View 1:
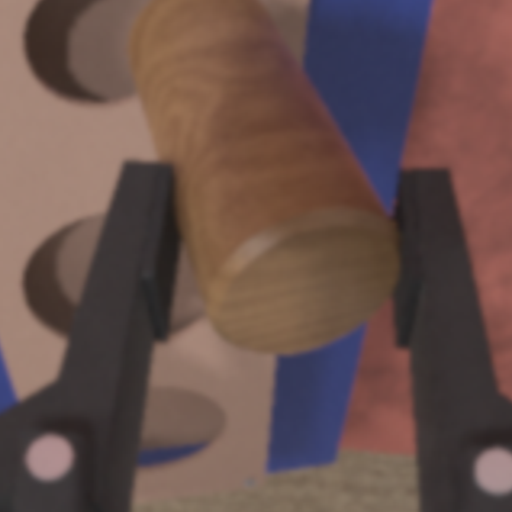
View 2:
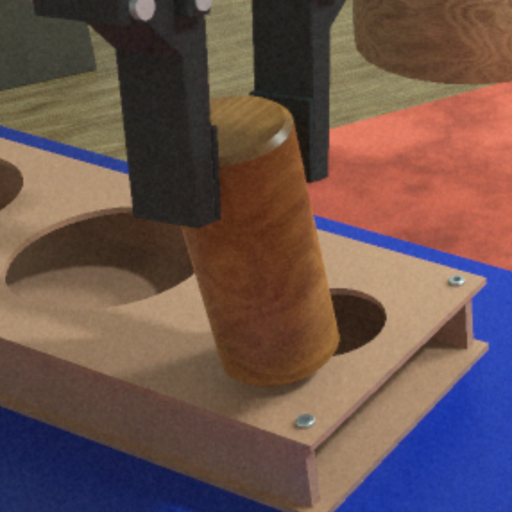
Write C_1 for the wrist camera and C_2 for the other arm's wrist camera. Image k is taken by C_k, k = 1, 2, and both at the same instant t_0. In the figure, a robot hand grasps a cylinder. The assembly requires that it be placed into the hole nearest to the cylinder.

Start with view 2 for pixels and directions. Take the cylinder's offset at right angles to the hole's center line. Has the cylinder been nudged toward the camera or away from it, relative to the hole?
Toward it

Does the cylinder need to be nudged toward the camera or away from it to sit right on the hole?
Away from it

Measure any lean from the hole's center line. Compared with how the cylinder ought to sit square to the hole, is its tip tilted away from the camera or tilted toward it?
Away from the camera

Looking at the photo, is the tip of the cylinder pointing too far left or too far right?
It's pointing too far right.

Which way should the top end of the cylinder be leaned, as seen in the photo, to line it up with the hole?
Right

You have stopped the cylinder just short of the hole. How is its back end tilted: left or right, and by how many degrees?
Left, 4°

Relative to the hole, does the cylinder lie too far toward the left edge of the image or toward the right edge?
It lies too far toward the left edge.

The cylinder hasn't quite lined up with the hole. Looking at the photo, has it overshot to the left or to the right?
It has overshot to the left.

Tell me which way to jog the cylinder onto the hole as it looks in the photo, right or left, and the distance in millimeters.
Right, 10.6 millimeters
